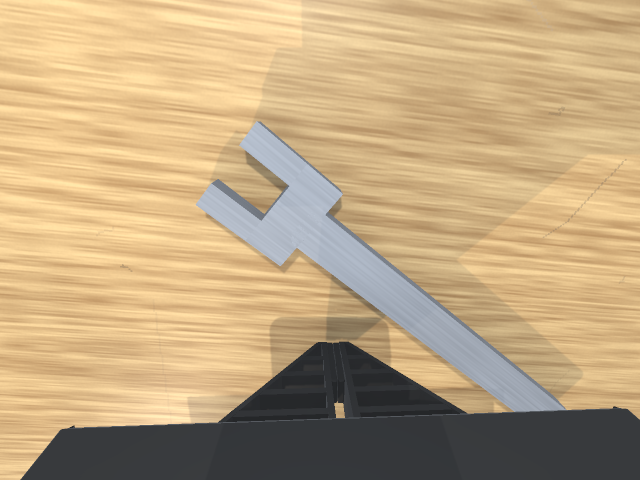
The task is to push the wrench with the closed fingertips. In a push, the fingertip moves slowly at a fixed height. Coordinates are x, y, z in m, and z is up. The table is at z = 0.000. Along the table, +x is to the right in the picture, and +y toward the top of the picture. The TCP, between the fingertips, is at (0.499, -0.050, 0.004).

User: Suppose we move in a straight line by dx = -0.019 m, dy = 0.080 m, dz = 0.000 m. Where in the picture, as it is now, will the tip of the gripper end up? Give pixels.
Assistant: (272, 130)

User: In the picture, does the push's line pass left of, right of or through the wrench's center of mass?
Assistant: Left of it

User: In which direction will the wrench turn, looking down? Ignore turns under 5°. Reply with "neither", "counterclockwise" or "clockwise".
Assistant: clockwise

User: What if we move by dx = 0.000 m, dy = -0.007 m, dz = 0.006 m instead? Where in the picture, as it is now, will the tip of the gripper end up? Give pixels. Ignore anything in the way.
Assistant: (333, 379)
